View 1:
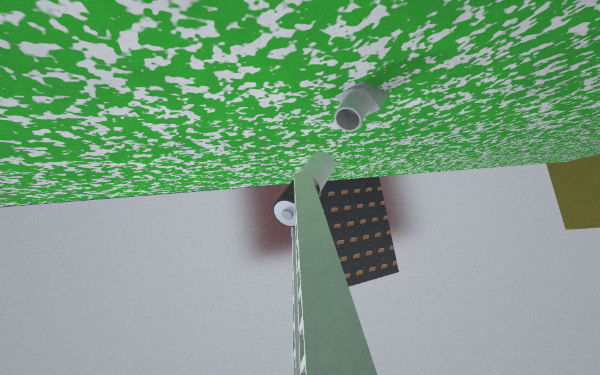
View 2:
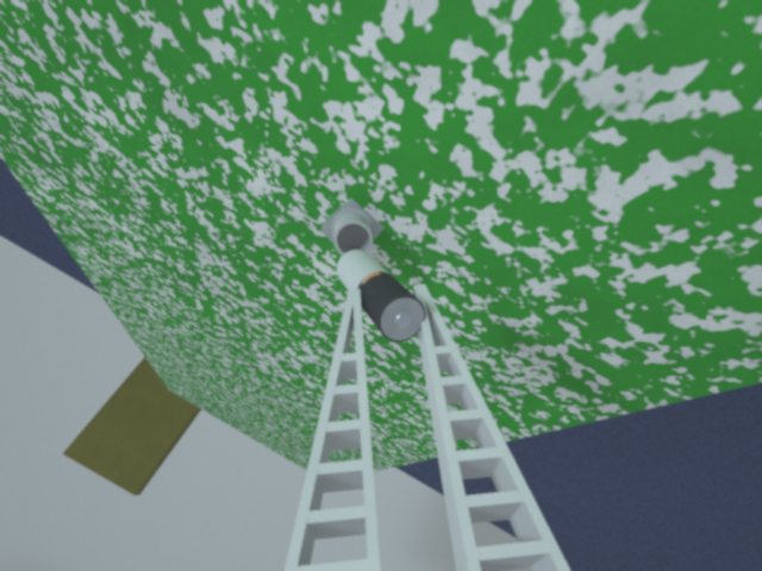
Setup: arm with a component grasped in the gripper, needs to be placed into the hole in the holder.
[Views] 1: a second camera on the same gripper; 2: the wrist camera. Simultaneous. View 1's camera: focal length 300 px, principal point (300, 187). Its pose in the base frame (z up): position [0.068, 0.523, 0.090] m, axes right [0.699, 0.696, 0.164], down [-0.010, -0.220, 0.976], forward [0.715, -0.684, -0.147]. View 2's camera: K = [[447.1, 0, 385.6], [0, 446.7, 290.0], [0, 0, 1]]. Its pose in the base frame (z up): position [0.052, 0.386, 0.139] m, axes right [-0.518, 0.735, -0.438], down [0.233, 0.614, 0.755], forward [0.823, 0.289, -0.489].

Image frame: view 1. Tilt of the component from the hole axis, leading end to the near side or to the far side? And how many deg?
14.2° to the far side
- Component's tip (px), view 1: (322, 163)
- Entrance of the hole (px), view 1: (347, 119)
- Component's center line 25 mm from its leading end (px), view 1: (307, 185)
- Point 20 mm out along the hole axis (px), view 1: (337, 137)
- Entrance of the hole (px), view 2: (353, 240)
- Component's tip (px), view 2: (355, 267)
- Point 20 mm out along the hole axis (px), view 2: (354, 250)
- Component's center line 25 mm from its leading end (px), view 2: (375, 289)
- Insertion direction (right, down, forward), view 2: [-0.08, -0.34, 0.94]
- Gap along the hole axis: 4.56 cm
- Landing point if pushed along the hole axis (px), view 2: (353, 239)
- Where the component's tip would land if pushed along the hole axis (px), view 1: (347, 119)
